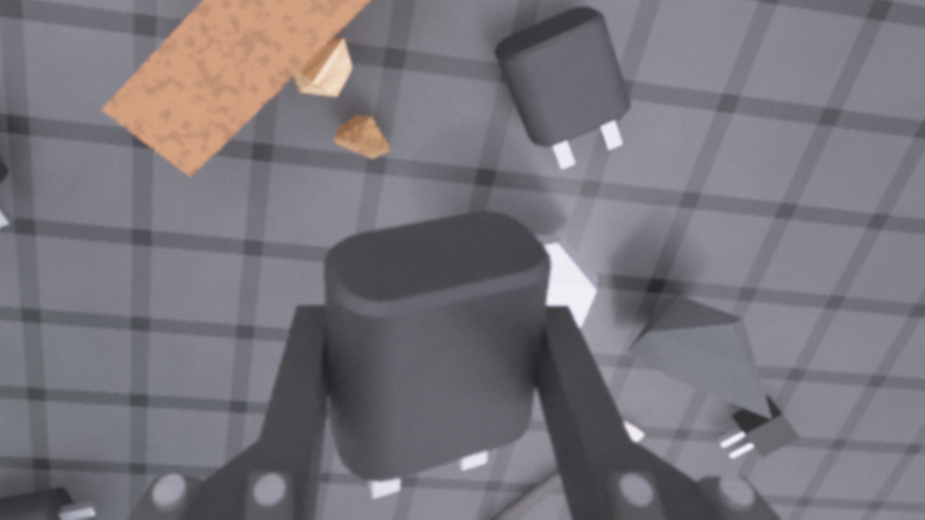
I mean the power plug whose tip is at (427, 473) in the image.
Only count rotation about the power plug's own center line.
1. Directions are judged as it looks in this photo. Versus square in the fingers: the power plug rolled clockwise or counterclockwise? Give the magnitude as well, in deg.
counterclockwise, 18 deg

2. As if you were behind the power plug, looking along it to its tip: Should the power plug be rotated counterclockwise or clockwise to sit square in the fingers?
clockwise

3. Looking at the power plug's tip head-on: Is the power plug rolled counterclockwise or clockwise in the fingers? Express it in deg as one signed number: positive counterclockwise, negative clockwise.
-18
